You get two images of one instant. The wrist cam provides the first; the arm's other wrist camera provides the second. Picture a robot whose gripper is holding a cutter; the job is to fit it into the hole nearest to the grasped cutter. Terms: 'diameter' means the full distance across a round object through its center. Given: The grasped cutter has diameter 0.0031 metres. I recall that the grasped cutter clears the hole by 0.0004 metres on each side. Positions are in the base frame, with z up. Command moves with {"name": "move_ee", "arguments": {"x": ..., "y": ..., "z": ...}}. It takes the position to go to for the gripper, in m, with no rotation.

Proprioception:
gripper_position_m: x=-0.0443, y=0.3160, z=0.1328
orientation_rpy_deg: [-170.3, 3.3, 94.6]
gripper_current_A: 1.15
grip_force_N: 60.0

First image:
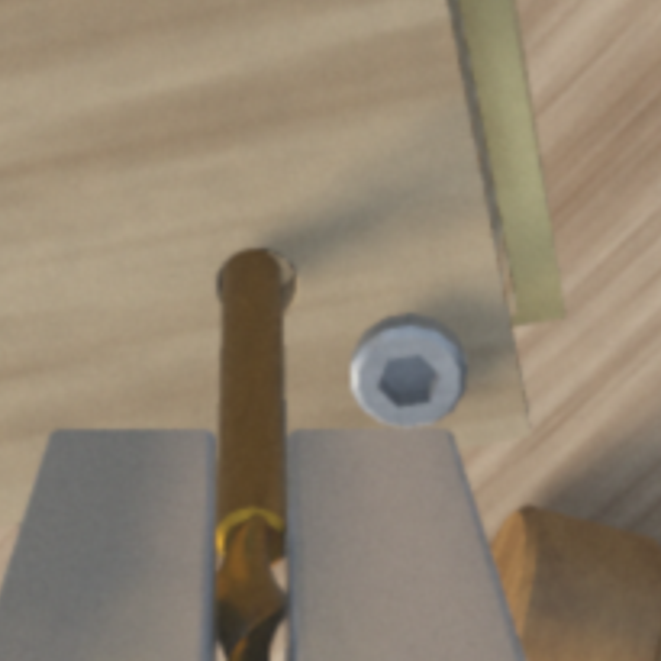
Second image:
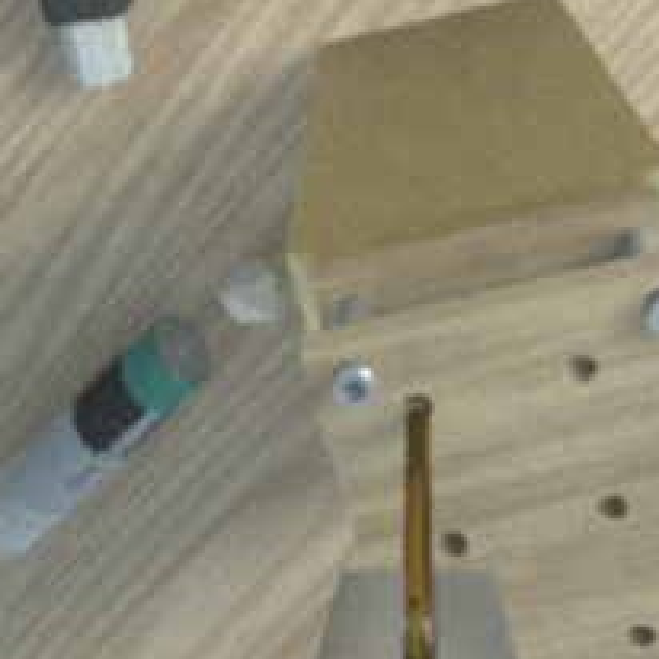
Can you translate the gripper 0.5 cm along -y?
{"name": "move_ee", "arguments": {"x": -0.0443, "y": 0.3110, "z": 0.1328}}

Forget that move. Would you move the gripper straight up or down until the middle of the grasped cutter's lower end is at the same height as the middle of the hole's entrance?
{"name": "move_ee", "arguments": {"x": -0.0443, "y": 0.3160, "z": 0.1326}}
